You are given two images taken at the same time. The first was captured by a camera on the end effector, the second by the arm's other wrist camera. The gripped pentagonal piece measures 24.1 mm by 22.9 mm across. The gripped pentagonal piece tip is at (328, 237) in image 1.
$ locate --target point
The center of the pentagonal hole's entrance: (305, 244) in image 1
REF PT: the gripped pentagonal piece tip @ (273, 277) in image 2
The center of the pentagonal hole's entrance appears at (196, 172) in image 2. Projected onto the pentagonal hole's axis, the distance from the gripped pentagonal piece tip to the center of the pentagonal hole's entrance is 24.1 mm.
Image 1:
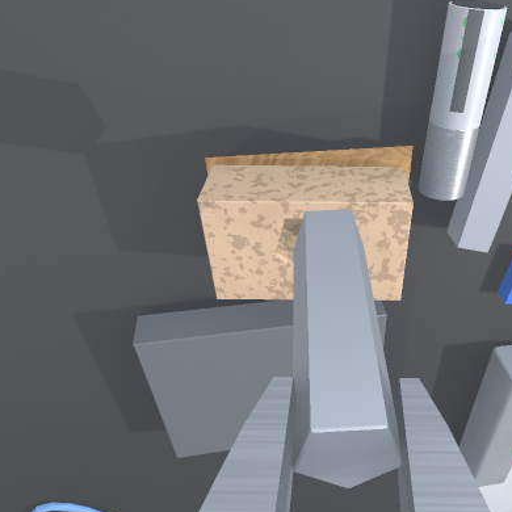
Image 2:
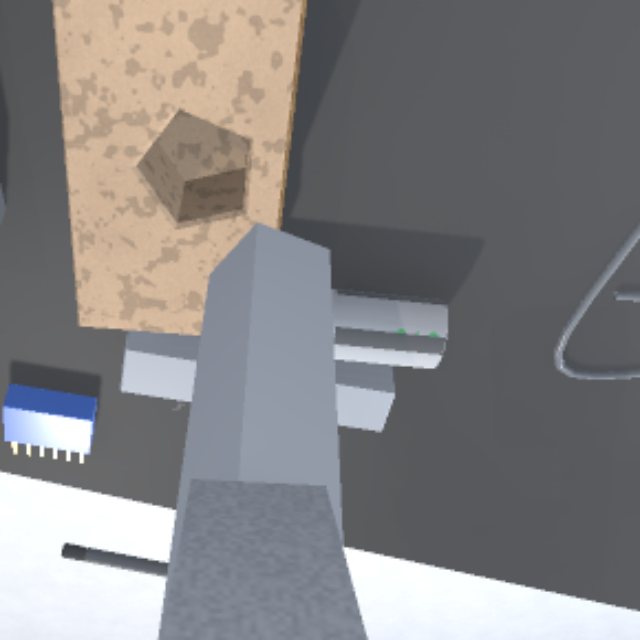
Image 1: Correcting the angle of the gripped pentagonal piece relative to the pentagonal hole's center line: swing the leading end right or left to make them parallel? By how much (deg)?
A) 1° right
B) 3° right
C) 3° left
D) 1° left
B
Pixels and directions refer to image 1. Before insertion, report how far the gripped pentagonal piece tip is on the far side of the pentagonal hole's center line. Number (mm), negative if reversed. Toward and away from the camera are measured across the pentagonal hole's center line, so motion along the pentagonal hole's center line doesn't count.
-17.7
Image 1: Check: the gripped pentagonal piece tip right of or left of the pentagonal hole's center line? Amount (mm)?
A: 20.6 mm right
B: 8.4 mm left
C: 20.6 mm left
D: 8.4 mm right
D
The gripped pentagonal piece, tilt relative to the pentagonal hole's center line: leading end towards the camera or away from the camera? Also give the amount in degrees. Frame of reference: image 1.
towards, 1°
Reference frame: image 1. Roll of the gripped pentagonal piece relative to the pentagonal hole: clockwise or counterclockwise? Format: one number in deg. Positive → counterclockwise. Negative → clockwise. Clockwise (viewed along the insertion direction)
1
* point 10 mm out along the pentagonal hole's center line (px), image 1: (304, 258)
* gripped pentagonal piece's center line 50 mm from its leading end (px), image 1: (338, 338)
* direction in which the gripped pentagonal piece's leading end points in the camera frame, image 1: [-0.07, -0.70, 0.71]
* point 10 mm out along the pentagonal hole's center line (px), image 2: (193, 193)
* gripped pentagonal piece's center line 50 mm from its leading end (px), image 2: (265, 457)
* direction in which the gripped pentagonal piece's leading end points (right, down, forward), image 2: [0.05, -0.73, 0.68]
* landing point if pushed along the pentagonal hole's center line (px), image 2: (273, 221)
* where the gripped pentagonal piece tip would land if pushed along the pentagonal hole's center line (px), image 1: (328, 204)
